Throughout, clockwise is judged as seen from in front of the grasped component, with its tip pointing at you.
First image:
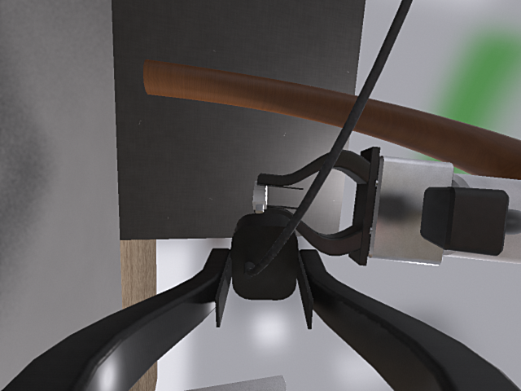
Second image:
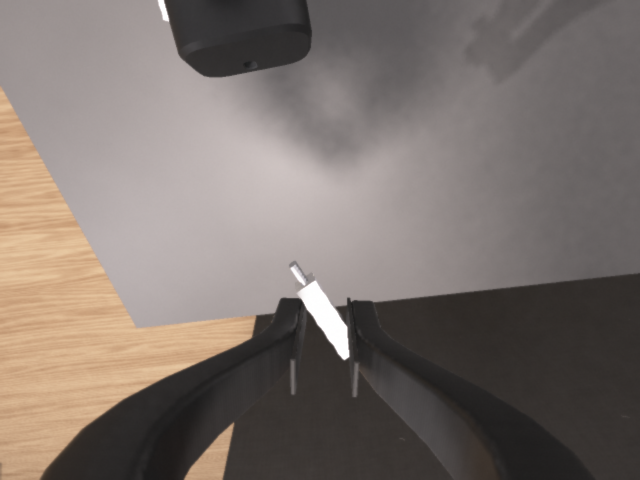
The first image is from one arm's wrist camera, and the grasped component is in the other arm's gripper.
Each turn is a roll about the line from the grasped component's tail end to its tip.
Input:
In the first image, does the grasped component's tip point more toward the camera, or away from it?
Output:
toward

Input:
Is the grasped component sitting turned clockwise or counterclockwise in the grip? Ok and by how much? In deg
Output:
counterclockwise, 11°

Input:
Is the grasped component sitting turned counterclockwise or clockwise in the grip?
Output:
counterclockwise
